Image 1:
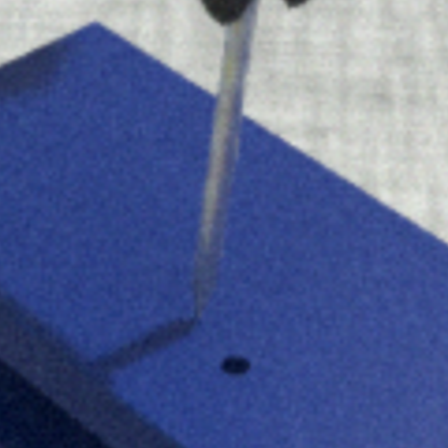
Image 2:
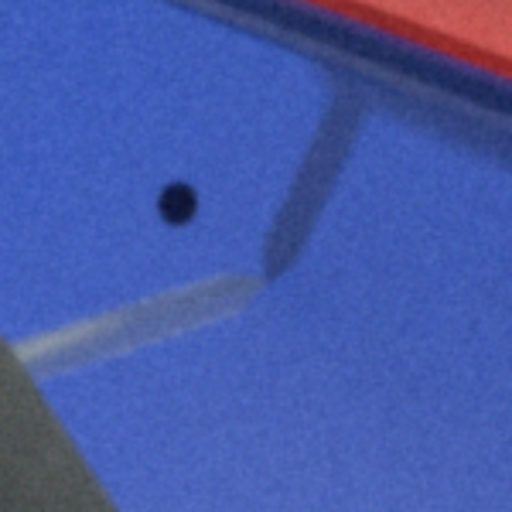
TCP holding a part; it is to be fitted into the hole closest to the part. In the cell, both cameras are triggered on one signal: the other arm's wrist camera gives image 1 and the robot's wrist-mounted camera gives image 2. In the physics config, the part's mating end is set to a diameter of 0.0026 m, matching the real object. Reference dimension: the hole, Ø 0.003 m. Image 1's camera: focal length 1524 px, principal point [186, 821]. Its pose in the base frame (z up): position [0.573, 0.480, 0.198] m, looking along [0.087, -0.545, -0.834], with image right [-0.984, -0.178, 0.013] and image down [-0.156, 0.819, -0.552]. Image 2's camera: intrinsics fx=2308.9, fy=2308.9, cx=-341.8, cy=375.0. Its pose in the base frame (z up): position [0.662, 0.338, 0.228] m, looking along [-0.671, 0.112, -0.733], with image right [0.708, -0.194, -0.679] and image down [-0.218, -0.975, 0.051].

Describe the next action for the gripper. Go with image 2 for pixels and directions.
Tilt the part's tail end 9 degrees up in the image and 3 degrees closer to the camera, pivoting on its tip. Shift the part 0.51 cm up in the image and 0.62 cm farther from the camera. Then push it straight in.
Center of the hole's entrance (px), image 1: [235, 366]
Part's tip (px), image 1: [198, 317]
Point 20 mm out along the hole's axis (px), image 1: [244, 185]
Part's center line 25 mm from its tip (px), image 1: [235, 68]
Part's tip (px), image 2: [264, 282]
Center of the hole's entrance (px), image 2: [177, 203]
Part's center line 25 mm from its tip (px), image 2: [25, 361]
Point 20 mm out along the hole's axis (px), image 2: [0, 202]
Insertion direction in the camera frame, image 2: [0.68, -0.05, 0.73]
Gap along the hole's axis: 0.02 cm
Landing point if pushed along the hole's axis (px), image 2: [266, 282]
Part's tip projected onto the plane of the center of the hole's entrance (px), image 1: [198, 318]
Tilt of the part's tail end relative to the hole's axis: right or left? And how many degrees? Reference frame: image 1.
Right, 6 degrees
